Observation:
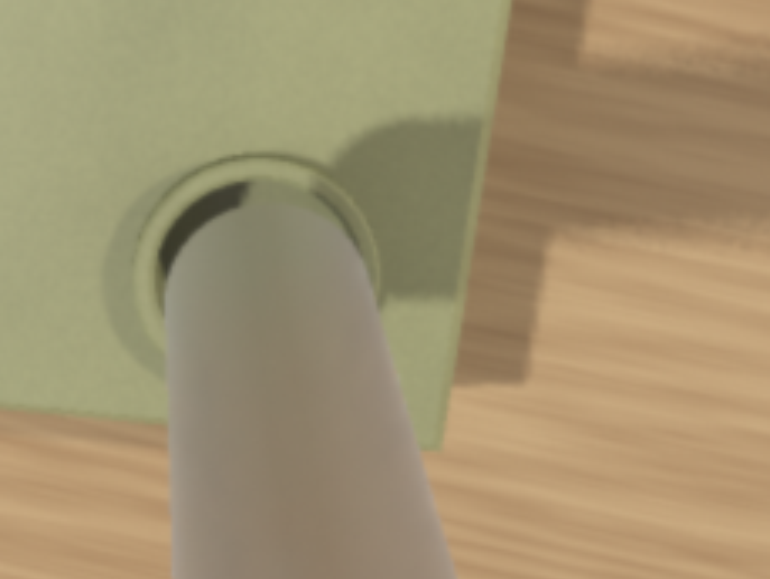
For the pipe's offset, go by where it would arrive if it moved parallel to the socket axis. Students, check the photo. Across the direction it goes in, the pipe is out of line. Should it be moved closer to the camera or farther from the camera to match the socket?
Farther
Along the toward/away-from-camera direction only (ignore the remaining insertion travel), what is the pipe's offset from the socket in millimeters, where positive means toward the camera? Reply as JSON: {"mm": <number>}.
{"mm": 5}
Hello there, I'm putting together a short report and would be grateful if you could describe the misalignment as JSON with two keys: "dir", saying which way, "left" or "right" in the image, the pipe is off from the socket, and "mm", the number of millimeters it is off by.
{"dir": "right", "mm": 1}
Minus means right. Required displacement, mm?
1 mm
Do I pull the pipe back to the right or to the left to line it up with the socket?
left
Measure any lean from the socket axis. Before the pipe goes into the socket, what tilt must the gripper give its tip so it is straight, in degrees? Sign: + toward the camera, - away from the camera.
-2°
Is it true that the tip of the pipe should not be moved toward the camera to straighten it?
Yes
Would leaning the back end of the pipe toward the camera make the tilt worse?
No
